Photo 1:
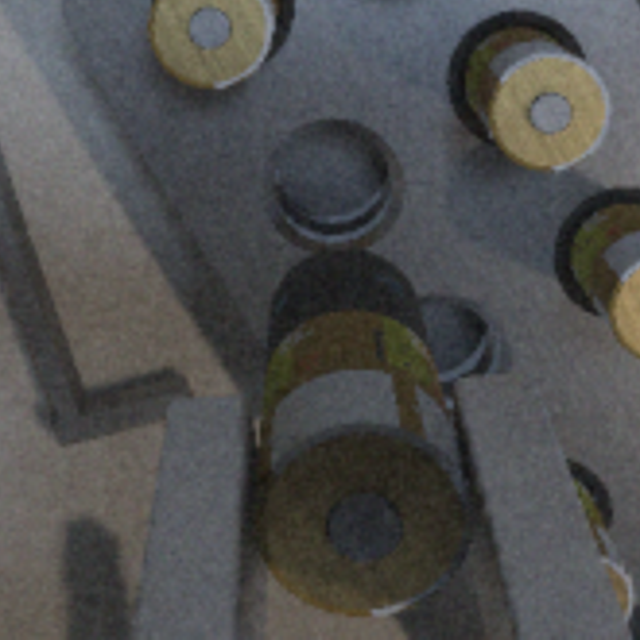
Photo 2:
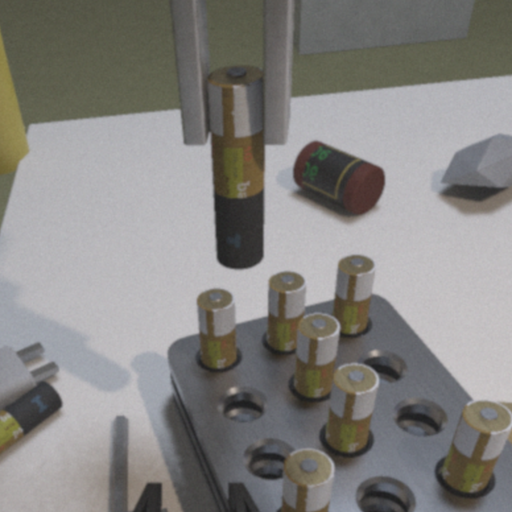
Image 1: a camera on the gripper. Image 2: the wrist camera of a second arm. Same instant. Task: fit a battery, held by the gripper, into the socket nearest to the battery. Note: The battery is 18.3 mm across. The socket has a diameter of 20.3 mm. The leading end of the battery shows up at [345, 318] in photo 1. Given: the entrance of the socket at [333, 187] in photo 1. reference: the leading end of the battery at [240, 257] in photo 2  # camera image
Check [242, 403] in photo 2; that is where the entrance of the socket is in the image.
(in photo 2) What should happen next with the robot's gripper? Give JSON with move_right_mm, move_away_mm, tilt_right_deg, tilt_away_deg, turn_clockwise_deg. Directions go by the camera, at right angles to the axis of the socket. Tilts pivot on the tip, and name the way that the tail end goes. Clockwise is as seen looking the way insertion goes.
{"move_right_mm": 0.0, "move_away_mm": 0.1, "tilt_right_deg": 0, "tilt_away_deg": 0, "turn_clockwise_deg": 0}
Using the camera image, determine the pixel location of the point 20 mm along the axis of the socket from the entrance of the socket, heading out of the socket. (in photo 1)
[335, 212]
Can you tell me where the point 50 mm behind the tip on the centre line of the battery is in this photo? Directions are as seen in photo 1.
[358, 462]
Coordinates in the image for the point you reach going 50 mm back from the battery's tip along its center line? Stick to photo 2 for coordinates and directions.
[237, 124]
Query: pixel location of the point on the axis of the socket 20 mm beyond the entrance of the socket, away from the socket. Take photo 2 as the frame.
[242, 373]
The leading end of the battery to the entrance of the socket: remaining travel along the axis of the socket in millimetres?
81.1 mm
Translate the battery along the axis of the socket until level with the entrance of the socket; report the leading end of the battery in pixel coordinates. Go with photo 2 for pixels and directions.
[242, 404]
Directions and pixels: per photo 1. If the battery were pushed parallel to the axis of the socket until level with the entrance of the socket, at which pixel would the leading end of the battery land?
[333, 188]
